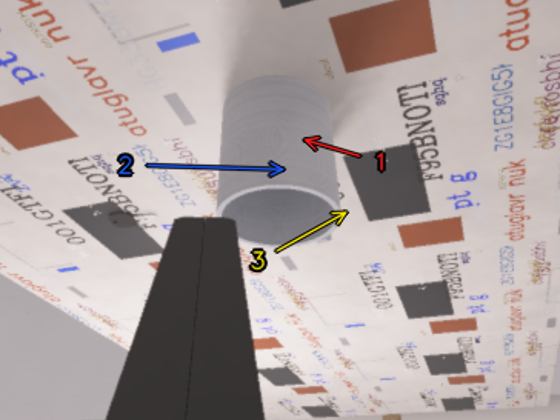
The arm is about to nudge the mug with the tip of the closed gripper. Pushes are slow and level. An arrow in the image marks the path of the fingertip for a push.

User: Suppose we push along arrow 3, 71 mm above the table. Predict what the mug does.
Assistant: It slides, and turns counterclockwise by about 35° (seen from above).
